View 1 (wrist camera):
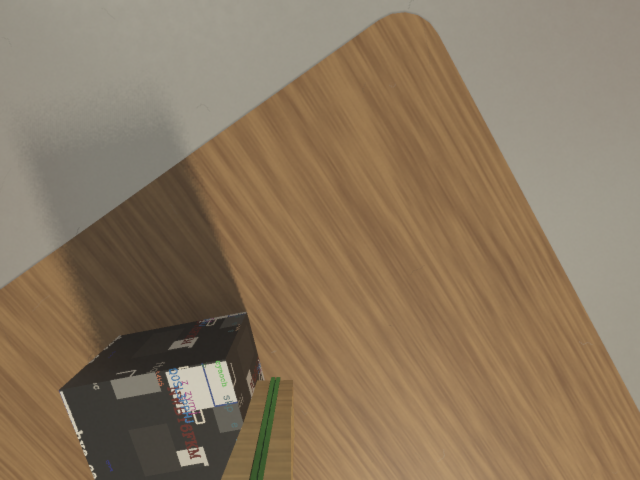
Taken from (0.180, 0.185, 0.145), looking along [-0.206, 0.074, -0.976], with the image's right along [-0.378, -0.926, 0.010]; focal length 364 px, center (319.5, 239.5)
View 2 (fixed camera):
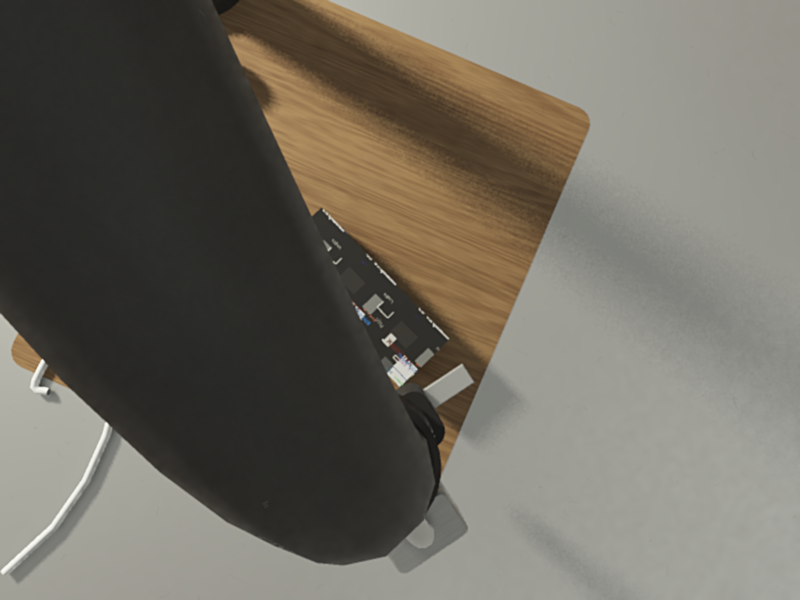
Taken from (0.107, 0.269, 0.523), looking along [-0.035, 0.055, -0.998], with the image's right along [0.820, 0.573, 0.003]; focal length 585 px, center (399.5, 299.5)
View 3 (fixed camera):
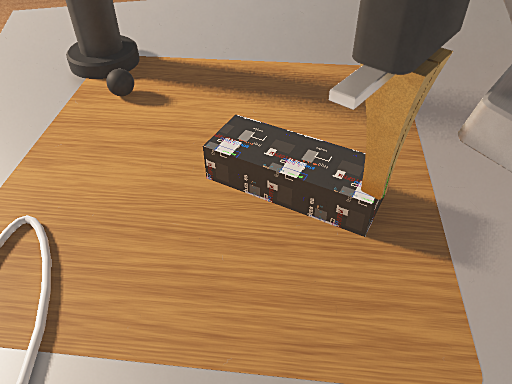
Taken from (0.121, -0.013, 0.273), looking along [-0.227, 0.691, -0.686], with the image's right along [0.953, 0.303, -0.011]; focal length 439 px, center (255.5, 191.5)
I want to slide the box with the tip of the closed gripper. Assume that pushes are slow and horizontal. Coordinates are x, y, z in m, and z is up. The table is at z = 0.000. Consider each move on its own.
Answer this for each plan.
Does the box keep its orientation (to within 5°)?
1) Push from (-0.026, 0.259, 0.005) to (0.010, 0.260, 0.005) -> Yes
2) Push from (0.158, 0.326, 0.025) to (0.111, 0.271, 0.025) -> No
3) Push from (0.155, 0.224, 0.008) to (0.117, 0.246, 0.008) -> Yes
